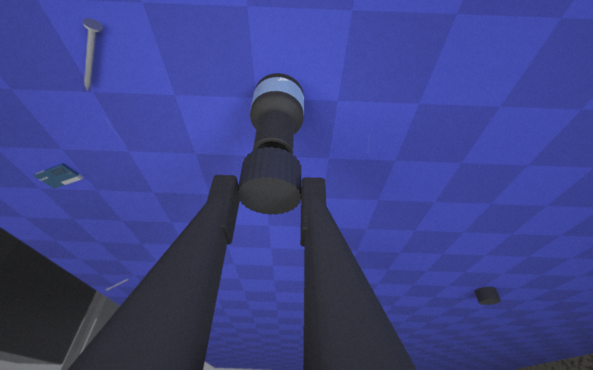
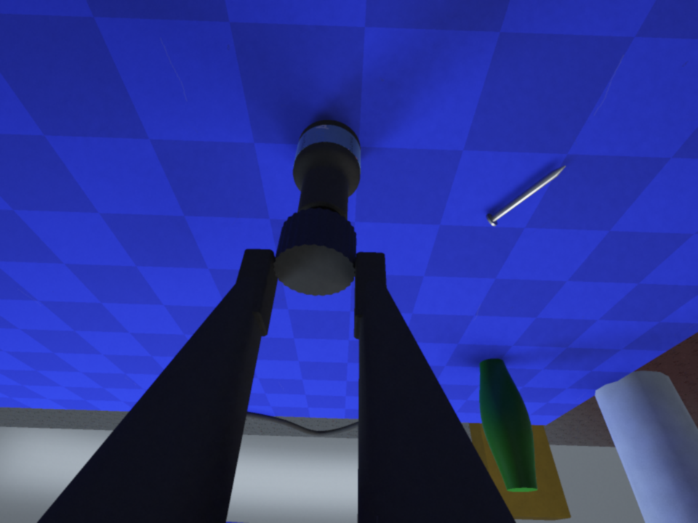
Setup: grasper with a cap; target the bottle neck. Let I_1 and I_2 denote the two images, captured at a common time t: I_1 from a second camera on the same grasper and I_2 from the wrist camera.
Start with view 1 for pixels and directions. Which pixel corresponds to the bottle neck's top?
(272, 153)
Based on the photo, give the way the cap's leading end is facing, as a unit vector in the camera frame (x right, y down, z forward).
[0.01, -0.78, 0.62]
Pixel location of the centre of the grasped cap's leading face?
(272, 168)
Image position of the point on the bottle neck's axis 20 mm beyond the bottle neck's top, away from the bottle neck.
(268, 189)
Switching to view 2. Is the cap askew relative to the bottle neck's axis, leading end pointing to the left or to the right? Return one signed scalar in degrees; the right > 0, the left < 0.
1
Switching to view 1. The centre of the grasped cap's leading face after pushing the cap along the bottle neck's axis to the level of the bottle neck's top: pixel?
(273, 155)
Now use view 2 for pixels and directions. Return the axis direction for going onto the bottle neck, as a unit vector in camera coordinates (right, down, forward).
[0.02, -0.77, 0.63]
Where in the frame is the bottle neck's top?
(321, 221)
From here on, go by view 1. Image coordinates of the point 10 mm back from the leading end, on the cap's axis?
(270, 186)
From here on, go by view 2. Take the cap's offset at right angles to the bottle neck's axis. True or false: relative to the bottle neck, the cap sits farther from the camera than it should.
False
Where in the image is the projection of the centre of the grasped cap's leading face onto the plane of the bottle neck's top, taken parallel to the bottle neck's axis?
(320, 219)
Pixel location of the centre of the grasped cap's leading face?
(319, 236)
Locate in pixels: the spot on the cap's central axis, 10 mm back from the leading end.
(316, 259)
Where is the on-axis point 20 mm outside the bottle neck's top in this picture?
(317, 266)
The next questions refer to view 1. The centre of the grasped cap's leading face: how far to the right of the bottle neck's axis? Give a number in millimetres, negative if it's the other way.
0.4
